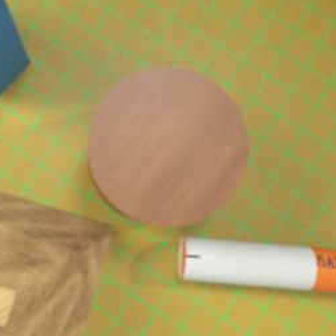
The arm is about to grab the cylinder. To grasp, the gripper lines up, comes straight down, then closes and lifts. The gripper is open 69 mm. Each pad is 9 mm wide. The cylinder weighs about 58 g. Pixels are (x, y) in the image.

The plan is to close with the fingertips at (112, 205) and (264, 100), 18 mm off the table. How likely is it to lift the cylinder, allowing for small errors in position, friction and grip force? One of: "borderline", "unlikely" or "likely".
borderline
